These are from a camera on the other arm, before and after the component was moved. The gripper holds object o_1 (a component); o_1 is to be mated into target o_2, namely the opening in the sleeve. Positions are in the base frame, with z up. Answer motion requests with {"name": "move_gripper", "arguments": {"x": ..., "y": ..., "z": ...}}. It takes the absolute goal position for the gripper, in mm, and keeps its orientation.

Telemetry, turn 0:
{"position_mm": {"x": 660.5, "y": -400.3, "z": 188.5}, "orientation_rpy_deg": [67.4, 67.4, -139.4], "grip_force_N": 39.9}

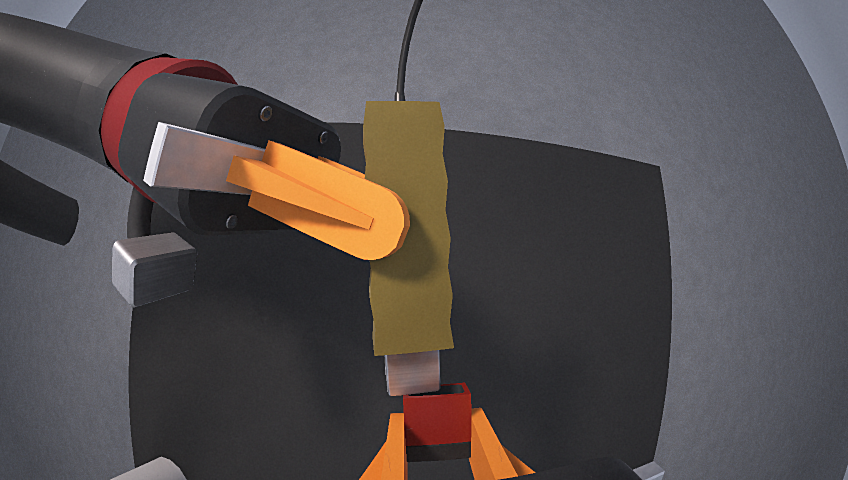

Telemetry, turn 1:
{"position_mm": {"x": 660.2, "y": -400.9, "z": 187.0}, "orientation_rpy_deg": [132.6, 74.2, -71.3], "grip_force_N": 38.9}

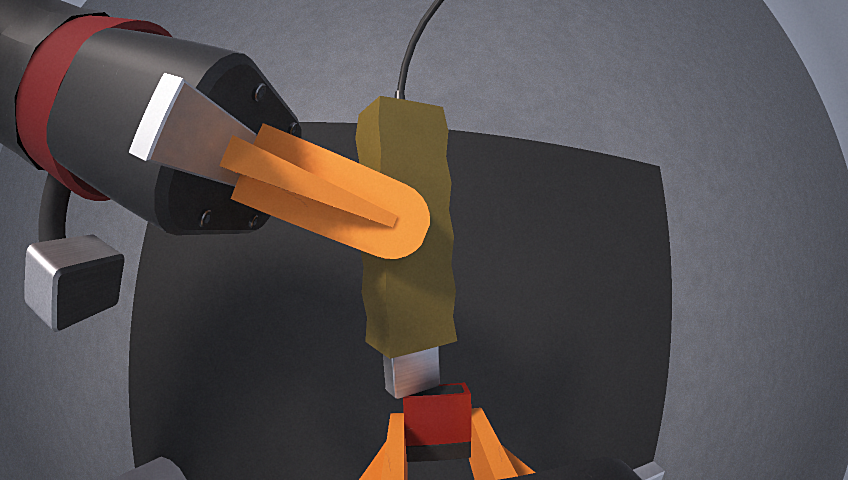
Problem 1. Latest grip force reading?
38.9 N

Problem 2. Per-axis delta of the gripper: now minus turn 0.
{"x": -0.3, "y": -0.6, "z": -1.5}
